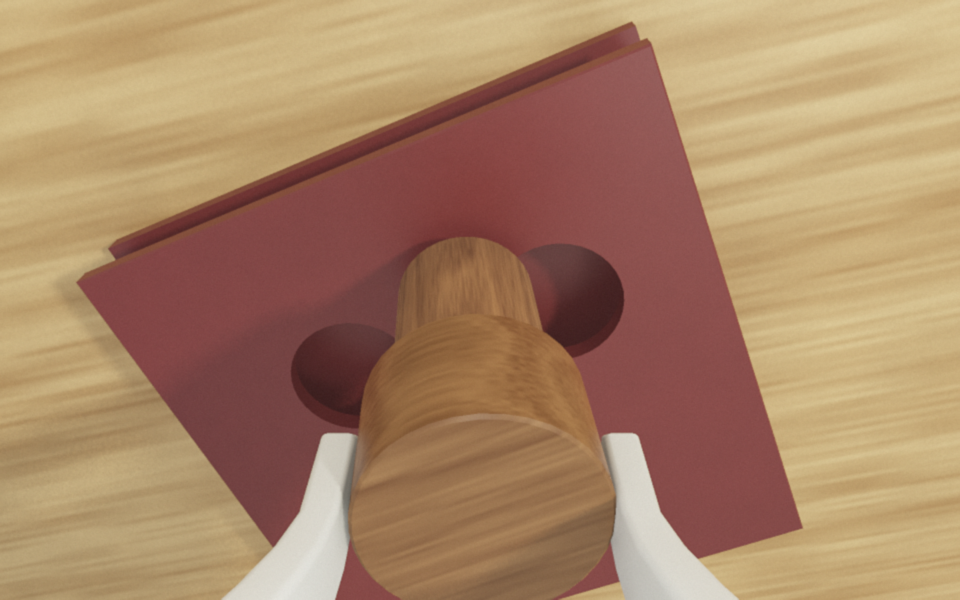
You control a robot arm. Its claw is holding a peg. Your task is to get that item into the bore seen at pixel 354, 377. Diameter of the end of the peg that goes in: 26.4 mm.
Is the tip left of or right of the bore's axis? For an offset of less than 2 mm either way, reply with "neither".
right

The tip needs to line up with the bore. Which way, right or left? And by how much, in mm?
20.1 mm left

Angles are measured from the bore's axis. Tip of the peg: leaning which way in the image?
Left

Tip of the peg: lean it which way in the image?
Right

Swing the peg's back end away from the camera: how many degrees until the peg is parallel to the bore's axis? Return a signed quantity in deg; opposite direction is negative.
1

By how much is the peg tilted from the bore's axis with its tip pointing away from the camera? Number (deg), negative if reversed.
1

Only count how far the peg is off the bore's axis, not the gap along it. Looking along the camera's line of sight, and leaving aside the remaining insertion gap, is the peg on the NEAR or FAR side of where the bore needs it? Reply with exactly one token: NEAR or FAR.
NEAR

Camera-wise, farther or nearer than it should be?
Nearer
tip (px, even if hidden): (465, 294)
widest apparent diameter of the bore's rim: 128 px
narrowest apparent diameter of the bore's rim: 104 px
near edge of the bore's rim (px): (360, 323)
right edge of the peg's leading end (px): (522, 301)
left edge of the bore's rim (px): (290, 369)
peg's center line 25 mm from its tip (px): (470, 362)
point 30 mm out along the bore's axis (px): (332, 470)
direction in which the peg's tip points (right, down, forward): [-0.05, -0.48, 0.88]
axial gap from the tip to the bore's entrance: 3.6 mm
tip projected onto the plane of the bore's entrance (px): (465, 285)
